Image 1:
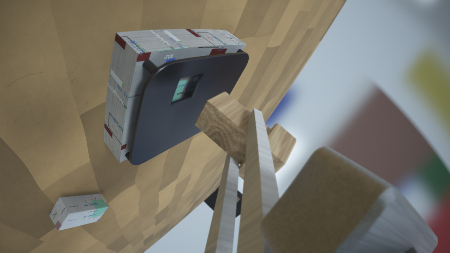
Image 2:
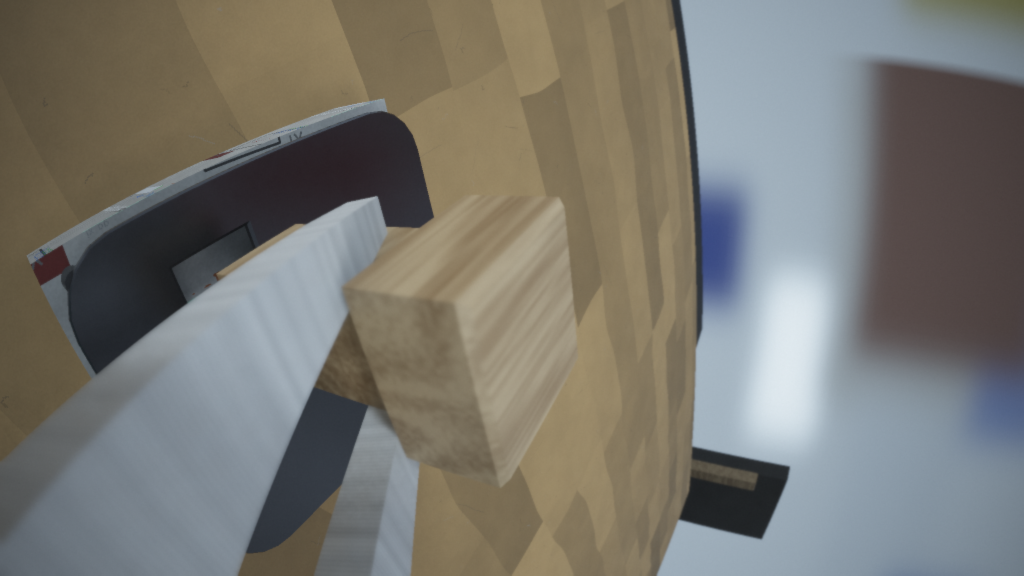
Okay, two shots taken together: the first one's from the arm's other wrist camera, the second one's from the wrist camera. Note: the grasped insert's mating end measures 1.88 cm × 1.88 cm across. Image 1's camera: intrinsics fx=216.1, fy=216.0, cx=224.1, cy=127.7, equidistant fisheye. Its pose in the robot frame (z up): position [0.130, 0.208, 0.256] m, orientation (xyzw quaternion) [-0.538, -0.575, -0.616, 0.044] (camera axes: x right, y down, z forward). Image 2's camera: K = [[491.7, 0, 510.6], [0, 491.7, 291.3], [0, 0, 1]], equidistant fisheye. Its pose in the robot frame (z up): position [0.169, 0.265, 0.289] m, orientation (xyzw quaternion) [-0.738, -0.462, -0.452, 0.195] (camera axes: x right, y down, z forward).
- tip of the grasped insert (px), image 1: (209, 106)
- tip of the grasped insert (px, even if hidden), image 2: (272, 293)
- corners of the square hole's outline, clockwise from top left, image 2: (172, 268), (248, 224), (279, 303), (212, 350)
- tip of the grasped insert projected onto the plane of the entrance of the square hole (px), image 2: (229, 282)
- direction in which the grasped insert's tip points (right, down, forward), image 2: [-0.89, -0.10, 0.43]
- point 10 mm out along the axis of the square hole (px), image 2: (250, 293)
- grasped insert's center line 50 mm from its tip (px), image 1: (276, 163)
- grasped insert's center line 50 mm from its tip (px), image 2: (528, 338)
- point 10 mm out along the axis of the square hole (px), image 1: (198, 99)
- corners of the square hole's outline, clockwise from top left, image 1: (180, 79), (203, 74), (192, 97), (171, 105)
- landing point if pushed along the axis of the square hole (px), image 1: (188, 87)
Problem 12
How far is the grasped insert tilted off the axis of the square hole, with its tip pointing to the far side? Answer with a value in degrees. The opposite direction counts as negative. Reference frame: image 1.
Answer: -5
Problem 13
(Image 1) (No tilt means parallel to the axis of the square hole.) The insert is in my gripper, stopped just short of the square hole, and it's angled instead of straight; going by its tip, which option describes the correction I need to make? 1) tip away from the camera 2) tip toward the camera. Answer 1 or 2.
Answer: 1
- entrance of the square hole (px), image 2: (229, 287)
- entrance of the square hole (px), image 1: (187, 89)
